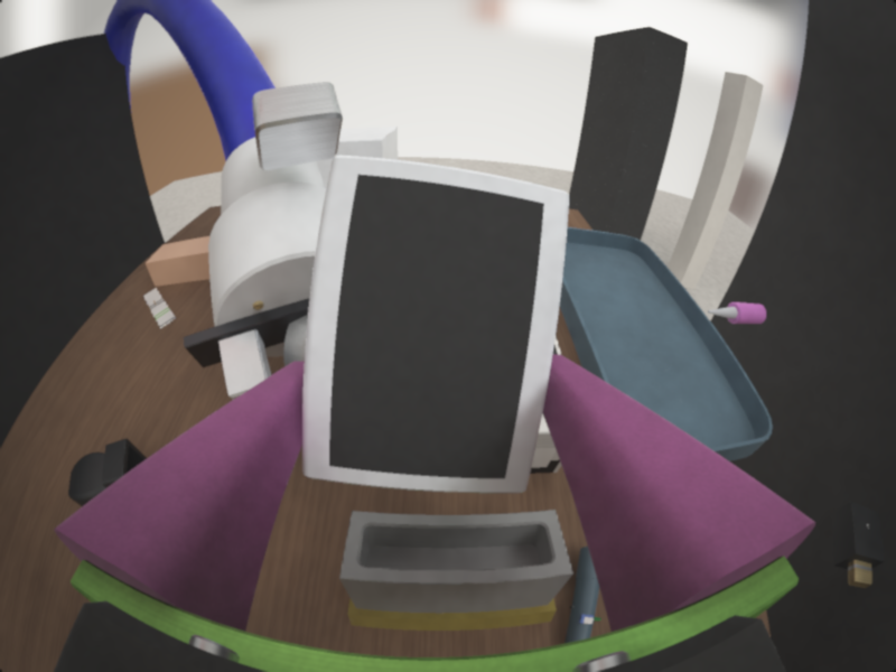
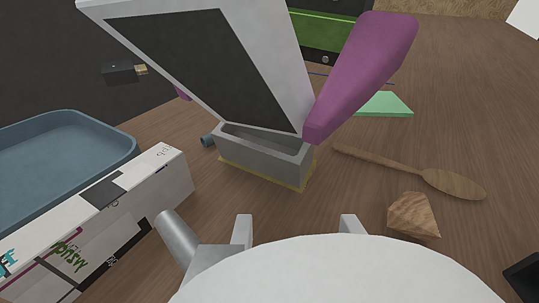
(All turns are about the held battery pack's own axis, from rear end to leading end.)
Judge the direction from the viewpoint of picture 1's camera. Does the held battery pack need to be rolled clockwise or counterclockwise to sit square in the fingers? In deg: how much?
Clockwise, 6°
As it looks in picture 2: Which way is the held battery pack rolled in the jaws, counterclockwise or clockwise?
Counterclockwise
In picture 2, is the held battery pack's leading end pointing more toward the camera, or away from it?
Away
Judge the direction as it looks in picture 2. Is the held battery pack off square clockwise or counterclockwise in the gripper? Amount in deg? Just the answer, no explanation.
Counterclockwise, 6°
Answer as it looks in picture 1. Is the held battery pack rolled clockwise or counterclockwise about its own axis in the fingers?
Counterclockwise
